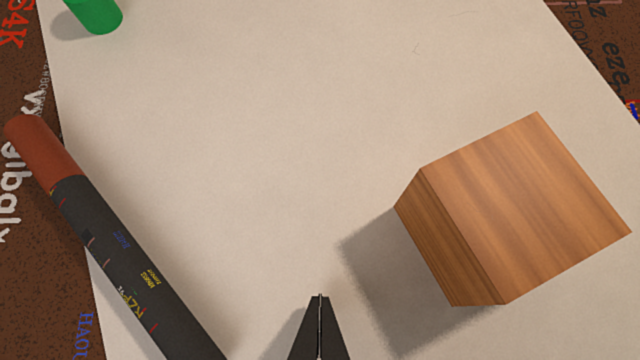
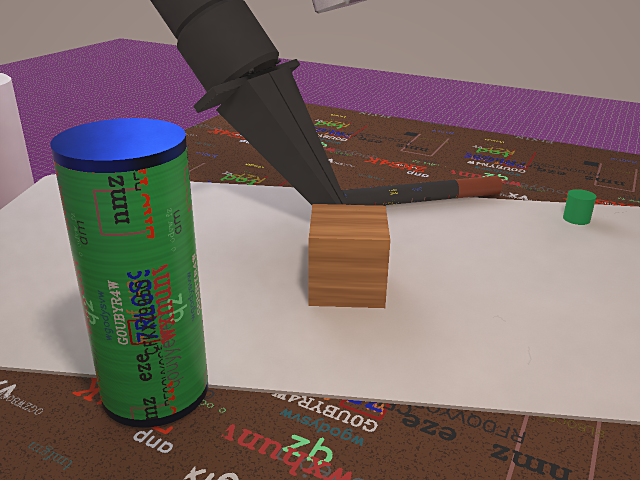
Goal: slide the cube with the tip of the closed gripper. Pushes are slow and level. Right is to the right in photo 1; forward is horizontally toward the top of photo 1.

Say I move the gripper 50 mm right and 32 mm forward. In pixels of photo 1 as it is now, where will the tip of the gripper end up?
[438, 227]

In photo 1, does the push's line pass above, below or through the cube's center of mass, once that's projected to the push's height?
Above it

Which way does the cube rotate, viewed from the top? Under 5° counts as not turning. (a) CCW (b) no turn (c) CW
c

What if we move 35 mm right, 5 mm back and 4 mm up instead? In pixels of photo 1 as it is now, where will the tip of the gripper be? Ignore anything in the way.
[413, 322]

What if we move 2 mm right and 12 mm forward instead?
[325, 277]
